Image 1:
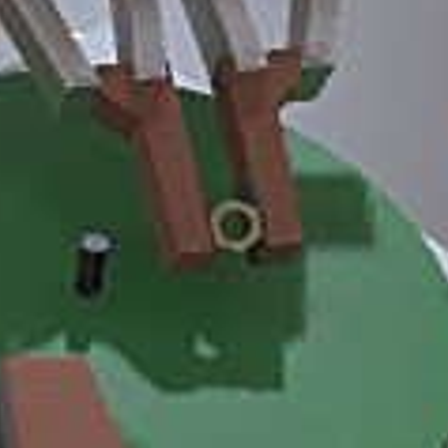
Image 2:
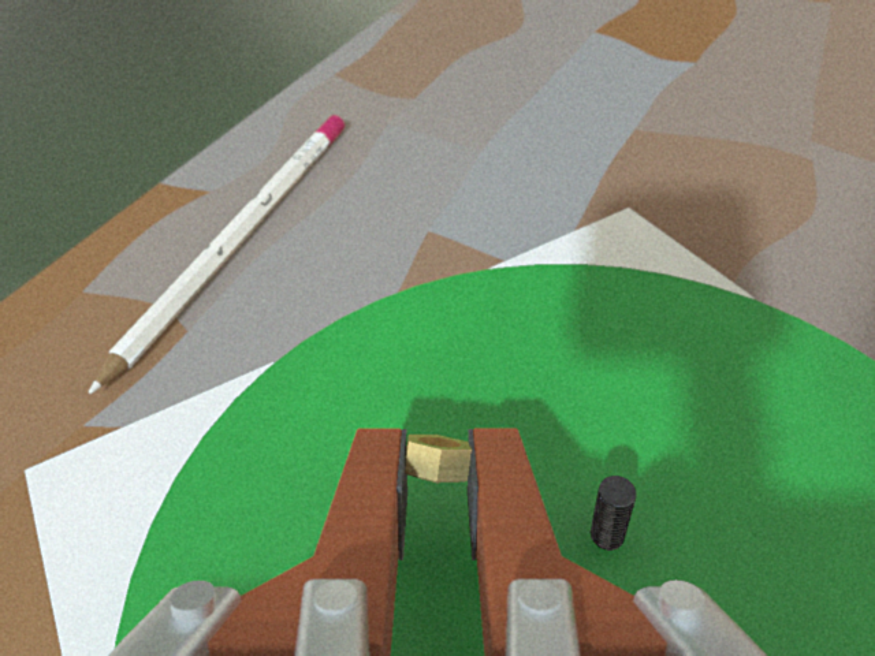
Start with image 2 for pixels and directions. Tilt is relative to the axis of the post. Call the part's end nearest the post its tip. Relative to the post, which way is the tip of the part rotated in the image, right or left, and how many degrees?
Left, 4 degrees

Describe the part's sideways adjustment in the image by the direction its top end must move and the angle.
Left, 4°

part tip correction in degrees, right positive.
4

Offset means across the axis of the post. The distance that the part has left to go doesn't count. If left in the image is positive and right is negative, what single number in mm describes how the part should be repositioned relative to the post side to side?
-28.4 mm

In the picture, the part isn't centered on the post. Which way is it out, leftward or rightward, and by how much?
Leftward, 28.4 mm

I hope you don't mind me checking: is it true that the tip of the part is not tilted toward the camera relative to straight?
No

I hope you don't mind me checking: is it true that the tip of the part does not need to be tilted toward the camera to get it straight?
Yes

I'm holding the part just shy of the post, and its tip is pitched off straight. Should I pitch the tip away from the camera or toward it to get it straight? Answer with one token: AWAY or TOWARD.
AWAY
